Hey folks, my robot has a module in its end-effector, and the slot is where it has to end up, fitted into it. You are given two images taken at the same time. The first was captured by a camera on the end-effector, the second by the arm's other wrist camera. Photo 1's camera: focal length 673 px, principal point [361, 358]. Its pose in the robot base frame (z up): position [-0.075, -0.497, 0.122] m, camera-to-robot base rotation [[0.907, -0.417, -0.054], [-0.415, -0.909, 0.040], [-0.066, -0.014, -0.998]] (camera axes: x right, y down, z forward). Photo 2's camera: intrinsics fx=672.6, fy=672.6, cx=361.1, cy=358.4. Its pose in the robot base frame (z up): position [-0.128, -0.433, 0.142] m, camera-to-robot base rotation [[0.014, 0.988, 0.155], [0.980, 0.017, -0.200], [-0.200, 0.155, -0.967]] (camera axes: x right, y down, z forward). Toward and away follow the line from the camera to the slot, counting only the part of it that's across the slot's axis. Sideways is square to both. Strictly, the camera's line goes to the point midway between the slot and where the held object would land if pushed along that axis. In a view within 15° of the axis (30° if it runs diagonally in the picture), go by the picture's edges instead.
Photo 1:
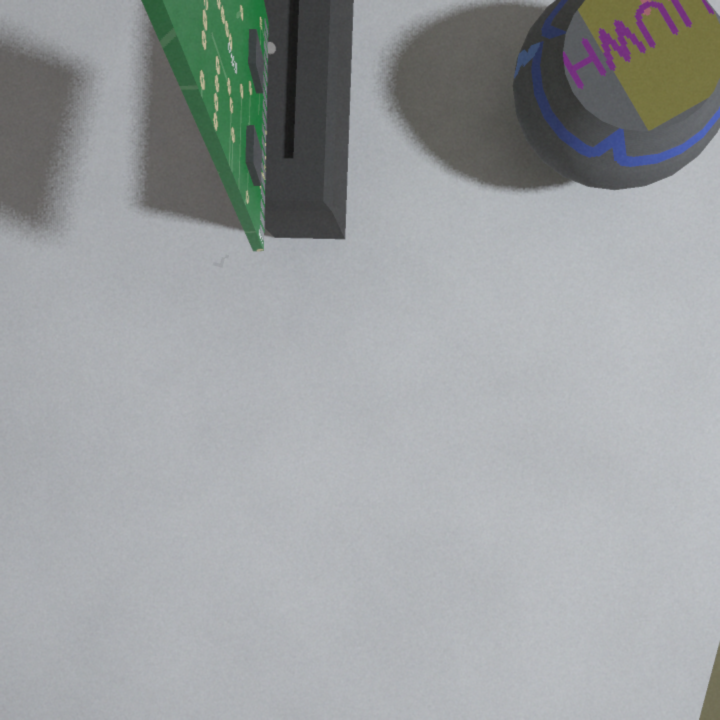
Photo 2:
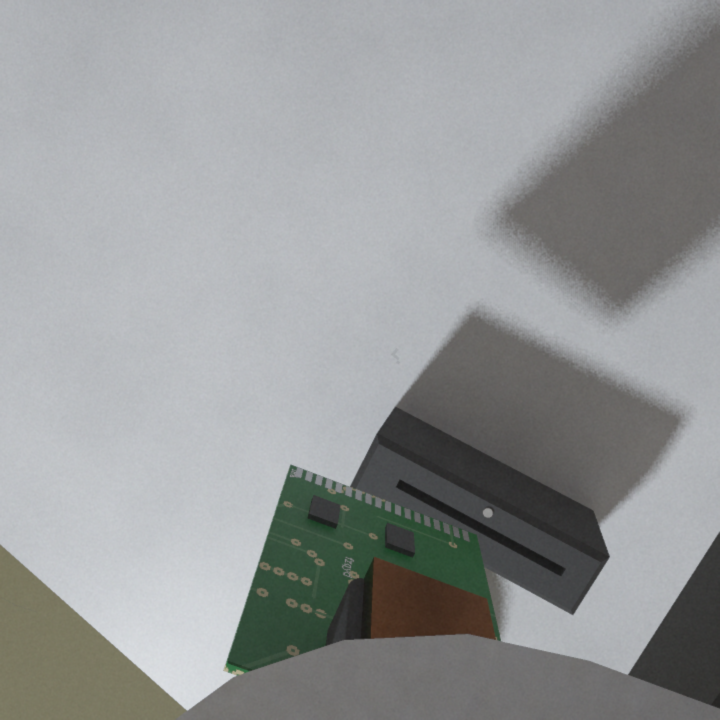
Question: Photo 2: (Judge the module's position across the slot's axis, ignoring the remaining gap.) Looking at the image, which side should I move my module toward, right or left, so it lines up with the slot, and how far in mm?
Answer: Right, 19.8 mm
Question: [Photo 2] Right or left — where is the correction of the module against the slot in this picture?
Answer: Right
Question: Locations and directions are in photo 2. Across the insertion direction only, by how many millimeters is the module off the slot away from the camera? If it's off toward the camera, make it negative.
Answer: -5.9 mm
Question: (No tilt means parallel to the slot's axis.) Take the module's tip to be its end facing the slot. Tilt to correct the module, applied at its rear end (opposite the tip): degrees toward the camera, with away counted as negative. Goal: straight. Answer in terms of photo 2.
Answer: 6°
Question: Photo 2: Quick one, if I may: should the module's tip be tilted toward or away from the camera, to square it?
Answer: Away
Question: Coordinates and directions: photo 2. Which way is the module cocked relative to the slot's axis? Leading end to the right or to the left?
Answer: Left
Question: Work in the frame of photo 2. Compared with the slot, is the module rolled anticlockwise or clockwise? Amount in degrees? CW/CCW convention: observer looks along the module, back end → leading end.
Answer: 3° anticlockwise
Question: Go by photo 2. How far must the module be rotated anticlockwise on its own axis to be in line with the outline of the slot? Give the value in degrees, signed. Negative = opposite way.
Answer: -3
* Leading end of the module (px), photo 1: [261, 133]
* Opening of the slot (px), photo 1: [291, 48]
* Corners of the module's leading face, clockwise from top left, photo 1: [258, 24], [268, 24], [264, 251], [253, 251]
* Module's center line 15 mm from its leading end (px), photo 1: [243, 71]
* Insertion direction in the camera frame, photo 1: [0.07, 0.01, 1.00]
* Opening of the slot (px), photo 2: [479, 527]
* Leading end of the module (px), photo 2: [383, 502]
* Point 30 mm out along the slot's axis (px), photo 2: [473, 597]
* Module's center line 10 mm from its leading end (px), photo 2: [382, 530]
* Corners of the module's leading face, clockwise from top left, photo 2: [291, 463], [476, 534], [472, 540], [288, 470]
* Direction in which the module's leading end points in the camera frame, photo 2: [0.04, -0.29, 0.96]
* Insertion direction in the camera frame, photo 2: [0.20, -0.15, 0.97]
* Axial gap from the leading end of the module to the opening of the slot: 15.9 mm
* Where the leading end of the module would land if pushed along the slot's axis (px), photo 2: [395, 476]
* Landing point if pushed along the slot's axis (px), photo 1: [280, 164]
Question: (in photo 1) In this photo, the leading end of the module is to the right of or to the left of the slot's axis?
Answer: Left
